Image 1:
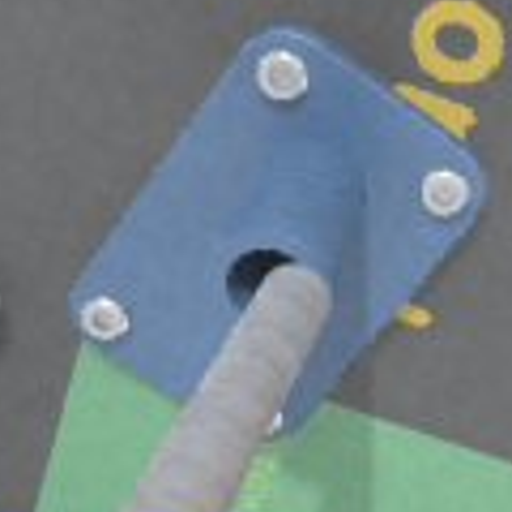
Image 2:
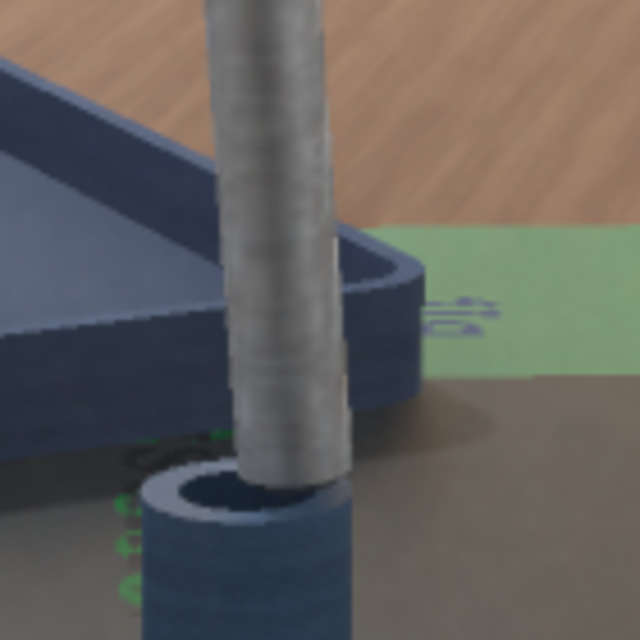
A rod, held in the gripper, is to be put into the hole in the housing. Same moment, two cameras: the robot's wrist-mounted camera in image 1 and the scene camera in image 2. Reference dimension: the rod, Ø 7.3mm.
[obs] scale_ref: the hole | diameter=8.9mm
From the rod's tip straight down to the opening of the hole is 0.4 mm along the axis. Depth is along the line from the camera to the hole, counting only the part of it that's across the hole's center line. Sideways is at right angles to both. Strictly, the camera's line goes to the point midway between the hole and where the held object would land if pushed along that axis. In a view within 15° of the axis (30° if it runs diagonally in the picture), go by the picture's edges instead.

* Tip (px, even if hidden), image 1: (298,292)
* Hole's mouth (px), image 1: (268,286)
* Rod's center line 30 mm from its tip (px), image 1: (201,466)
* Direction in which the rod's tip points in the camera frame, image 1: [0.09, -0.42, 0.90]
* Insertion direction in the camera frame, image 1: [0.01, -0.42, 0.91]
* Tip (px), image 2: (296,480)
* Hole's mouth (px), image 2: (247,490)
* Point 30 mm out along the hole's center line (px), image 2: (247,33)
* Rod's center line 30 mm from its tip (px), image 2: (264,29)
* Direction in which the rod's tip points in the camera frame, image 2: [0.03, 0.96, 0.29]
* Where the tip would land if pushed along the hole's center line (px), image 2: (296,485)
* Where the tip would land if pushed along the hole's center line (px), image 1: (299,290)
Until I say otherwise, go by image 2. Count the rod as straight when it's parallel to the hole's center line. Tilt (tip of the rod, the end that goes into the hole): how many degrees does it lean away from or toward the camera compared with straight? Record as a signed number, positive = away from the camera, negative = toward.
2°
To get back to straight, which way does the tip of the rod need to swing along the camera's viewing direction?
Toward the camera
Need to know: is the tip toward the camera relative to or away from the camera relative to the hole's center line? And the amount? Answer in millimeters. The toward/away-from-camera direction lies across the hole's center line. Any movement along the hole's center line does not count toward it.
Away, 1 mm
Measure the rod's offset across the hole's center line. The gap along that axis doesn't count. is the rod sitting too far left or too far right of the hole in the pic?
too far right
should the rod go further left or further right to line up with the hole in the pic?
further left
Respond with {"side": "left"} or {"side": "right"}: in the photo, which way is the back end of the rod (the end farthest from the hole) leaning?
{"side": "left"}
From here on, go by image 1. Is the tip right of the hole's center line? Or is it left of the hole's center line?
Right
